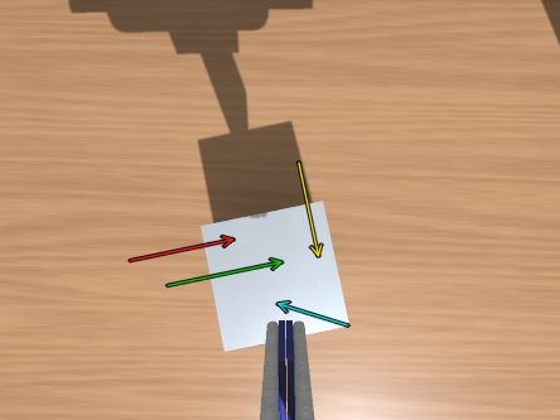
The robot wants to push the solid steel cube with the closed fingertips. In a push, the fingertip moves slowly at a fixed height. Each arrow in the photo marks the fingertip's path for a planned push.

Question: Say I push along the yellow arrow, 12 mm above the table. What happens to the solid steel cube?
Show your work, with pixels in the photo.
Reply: The push goes from (298, 162) to (318, 255).
In the photo, it goes mostly down.
The center of mass is at (275, 267).
The push's line passes right of the center of mass.
Pushing down, right of the center of mass, turns it clockwise.
Answer: It slides, and turns clockwise by about 55° (seen from above).
